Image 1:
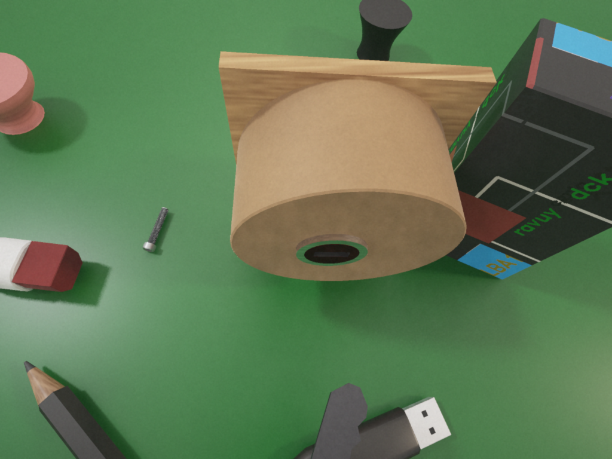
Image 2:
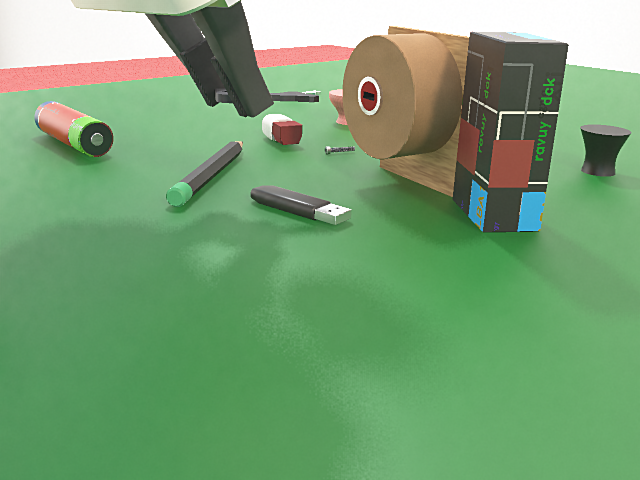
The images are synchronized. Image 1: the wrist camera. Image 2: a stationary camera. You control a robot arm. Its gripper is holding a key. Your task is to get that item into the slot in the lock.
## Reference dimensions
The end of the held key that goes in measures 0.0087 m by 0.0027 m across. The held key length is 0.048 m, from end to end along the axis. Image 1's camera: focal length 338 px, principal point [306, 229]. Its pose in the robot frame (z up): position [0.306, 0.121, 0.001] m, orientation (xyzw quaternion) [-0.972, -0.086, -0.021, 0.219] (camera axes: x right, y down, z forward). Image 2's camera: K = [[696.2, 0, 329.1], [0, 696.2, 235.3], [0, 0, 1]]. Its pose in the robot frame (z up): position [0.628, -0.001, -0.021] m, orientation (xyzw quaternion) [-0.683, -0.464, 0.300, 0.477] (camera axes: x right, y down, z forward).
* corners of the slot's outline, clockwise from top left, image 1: [314, 251], [350, 252], [347, 256], [313, 256]
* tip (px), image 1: [353, 385]
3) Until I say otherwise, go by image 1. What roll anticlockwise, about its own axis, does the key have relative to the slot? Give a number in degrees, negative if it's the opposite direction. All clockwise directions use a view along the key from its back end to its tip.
+3
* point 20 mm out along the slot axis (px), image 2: [335, 98]
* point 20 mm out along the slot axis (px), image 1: [335, 332]
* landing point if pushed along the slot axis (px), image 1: [344, 252]
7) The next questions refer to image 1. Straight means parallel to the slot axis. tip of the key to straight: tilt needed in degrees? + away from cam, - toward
-6°
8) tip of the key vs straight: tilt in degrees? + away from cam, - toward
+6°
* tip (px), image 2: [318, 98]
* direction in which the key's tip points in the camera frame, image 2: [0.98, -0.01, 0.21]
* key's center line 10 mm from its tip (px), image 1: [340, 434]
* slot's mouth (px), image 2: [368, 96]
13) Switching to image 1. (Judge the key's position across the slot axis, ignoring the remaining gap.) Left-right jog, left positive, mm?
3.3 mm
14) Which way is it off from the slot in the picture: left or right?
Right
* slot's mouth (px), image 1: [331, 254]
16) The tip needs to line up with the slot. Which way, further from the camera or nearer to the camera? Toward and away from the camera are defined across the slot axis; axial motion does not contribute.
further
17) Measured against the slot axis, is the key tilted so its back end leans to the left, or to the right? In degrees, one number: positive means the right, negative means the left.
-20
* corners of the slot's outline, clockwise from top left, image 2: [363, 91], [374, 94], [374, 101], [363, 98]
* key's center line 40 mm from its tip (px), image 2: [233, 95]
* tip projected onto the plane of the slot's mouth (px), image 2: [372, 94]
